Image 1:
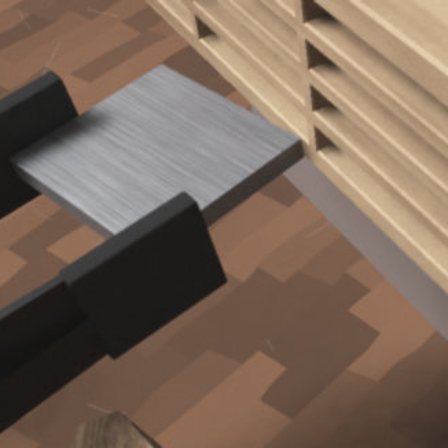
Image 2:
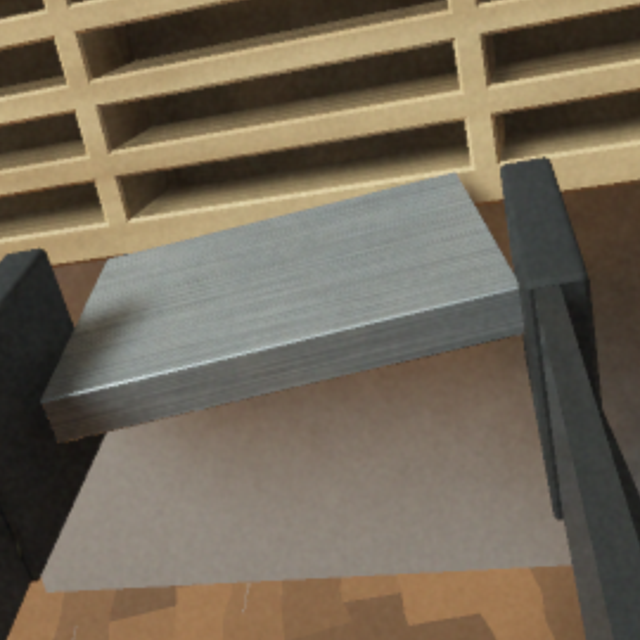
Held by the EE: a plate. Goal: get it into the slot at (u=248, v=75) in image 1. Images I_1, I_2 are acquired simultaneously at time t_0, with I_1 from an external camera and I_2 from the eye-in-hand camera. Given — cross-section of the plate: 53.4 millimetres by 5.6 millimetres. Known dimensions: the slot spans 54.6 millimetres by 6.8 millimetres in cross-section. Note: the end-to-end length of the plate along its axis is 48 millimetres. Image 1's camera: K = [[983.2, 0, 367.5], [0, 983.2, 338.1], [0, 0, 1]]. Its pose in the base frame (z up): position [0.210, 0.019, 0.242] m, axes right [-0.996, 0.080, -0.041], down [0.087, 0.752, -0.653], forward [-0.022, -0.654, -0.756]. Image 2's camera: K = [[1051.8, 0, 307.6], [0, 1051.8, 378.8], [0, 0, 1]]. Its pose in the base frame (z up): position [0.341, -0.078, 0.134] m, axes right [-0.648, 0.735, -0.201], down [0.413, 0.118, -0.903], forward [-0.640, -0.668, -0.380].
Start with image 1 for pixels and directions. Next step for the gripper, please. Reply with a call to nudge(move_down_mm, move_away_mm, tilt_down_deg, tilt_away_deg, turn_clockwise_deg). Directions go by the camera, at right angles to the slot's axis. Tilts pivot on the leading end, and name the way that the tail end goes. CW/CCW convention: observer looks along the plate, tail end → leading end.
nudge(-5.5, -5.4, -10, 8, 2)
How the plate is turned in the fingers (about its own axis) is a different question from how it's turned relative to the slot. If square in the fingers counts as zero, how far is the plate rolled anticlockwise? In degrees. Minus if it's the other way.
2.0
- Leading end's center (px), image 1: [230, 108]
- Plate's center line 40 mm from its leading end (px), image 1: [103, 193]
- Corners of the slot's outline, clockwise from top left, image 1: [195, 16], [305, 118], [307, 142], [199, 39]
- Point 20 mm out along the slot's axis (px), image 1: [176, 105]
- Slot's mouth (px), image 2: [288, 173]
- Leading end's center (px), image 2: [283, 233]
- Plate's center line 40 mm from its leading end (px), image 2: [282, 338]
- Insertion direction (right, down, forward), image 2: [0.20, -0.42, 0.89]
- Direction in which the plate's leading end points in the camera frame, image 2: [-0.02, -0.43, 0.90]
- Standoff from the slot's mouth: 5.9 mm
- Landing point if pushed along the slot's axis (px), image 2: [292, 222]
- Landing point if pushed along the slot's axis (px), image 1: [250, 99]
